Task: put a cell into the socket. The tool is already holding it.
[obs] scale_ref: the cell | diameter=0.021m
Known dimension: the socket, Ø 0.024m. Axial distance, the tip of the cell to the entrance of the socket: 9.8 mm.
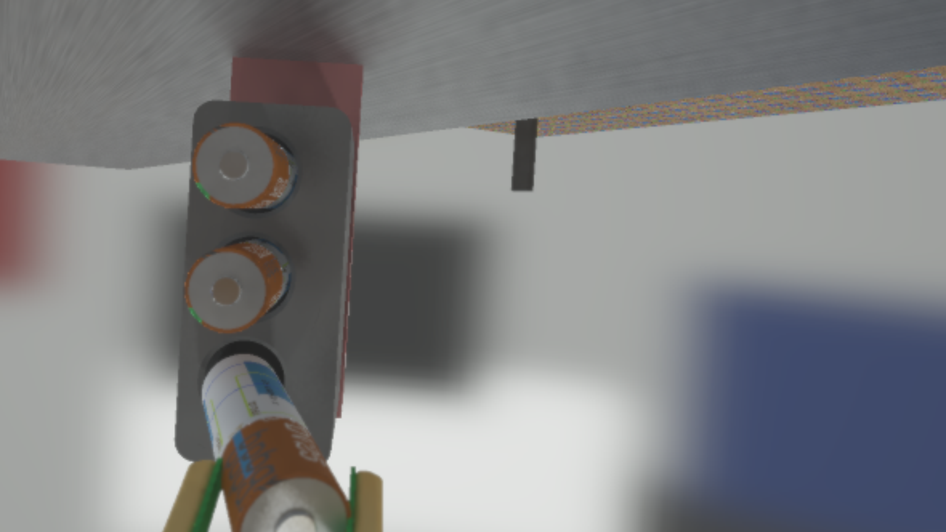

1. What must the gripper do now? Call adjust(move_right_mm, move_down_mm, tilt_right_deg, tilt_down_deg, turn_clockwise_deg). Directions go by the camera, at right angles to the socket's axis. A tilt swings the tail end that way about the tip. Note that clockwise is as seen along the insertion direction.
adjust(-1.1, 0.3, -19, -5, 0)
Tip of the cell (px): (240, 390)
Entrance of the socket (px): (243, 382)
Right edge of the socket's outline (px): (284, 382)
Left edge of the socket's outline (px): (202, 382)
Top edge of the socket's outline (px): (243, 341)
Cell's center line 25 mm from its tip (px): (254, 426)
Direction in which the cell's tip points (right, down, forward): [-0.31, -0.09, 0.95]
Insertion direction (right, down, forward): [0.01, -0.01, 1.00]
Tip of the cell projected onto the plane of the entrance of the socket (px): (247, 381)
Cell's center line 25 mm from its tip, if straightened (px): (220, 420)
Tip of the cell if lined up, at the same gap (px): (236, 391)
